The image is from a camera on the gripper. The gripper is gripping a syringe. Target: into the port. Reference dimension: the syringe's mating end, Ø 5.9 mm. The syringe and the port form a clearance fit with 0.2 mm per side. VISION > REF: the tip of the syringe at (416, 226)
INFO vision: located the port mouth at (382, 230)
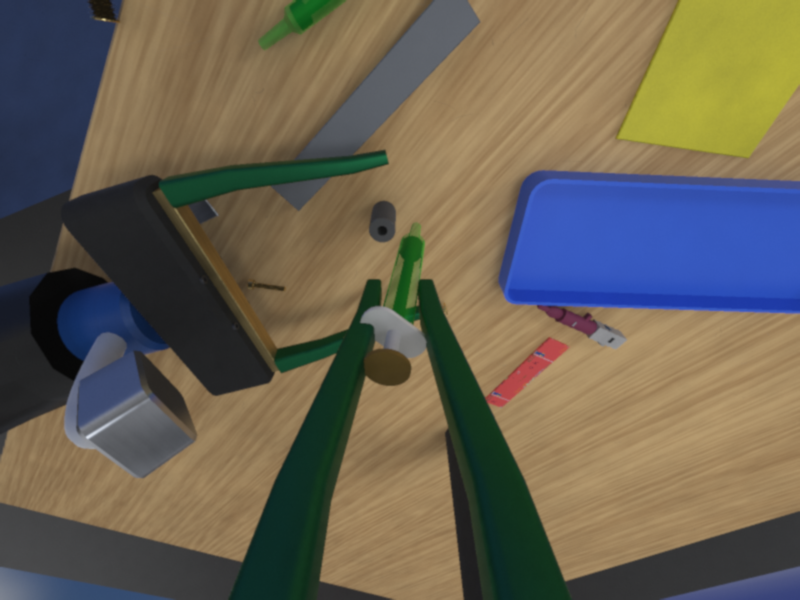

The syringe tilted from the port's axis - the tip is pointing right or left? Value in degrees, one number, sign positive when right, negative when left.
7
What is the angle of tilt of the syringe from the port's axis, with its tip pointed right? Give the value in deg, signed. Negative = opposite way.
7
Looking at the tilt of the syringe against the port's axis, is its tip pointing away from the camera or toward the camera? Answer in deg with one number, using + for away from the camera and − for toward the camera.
0
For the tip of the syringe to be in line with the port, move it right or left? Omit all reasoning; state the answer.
left
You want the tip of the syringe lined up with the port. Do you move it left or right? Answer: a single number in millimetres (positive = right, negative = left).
-18.9
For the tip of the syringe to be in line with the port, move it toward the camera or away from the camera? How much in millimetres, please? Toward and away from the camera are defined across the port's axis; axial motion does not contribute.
13.9 mm away
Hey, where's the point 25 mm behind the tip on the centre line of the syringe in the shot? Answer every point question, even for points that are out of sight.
(411, 249)
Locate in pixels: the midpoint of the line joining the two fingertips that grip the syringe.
(399, 288)
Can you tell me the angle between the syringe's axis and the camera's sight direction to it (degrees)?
24
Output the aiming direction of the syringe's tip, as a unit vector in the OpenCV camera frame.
[0.12, -0.59, 0.80]
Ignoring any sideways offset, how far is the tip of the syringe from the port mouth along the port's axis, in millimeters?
24.9 mm
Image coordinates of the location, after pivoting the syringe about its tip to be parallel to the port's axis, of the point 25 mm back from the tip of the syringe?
(418, 249)
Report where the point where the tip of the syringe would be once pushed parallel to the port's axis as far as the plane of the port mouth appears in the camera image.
(414, 208)
